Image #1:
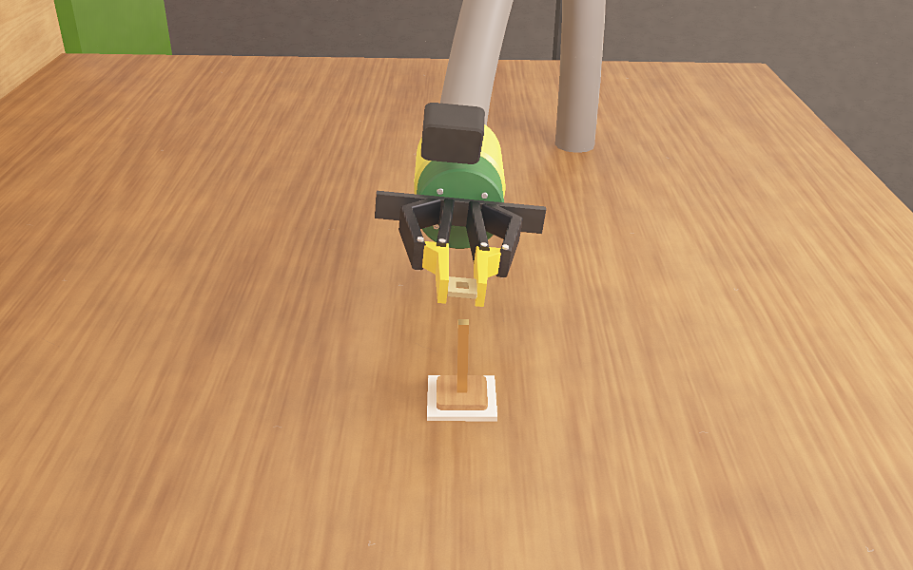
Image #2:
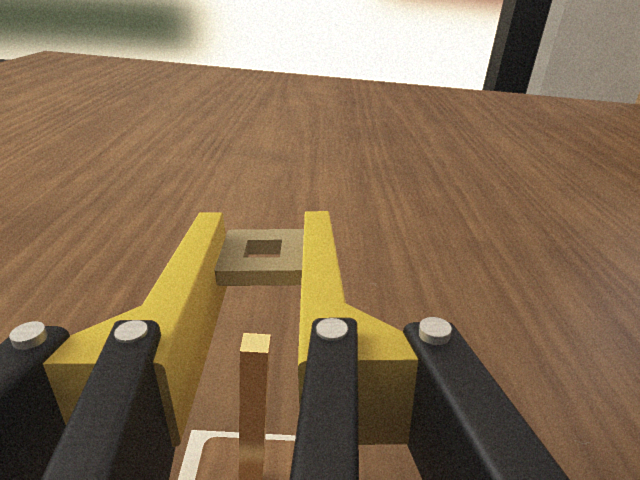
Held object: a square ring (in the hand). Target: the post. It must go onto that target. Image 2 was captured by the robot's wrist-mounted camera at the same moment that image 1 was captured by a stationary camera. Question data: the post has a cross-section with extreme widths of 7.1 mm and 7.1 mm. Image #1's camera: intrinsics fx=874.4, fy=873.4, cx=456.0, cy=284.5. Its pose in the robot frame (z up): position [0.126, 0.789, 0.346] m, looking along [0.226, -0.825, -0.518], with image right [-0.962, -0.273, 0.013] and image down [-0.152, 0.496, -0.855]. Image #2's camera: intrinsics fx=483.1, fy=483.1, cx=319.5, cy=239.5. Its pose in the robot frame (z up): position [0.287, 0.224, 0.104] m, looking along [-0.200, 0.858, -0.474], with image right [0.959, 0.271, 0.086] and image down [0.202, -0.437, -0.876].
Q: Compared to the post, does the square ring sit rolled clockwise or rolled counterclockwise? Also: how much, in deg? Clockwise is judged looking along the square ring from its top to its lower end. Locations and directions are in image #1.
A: 0.0°
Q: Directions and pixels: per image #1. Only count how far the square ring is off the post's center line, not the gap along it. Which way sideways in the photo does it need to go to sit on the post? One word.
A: right
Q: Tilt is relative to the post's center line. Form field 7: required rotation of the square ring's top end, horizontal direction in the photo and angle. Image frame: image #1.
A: Left, 5.4°
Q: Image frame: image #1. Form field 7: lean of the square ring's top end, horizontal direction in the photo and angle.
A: Right, 5.4°
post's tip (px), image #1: [463, 321]
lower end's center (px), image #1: [461, 290]
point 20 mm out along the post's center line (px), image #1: [463, 296]
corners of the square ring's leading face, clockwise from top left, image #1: [447, 281], [475, 284], [476, 299], [447, 296]
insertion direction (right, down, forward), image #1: [-0.01, 0.86, 0.52]
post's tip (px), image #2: [255, 342]
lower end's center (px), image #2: [264, 263]
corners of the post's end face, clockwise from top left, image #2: [243, 332], [270, 334], [268, 352], [239, 351]
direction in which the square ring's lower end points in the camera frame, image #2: [0.01, 0.88, 0.48]
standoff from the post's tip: 24.5 mm
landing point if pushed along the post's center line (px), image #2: [261, 344]
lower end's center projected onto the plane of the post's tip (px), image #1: [461, 321]
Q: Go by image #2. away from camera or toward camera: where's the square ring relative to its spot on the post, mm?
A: toward camera, 0.8 mm
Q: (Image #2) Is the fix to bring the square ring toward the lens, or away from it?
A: Away from the lens, 0.8 mm.
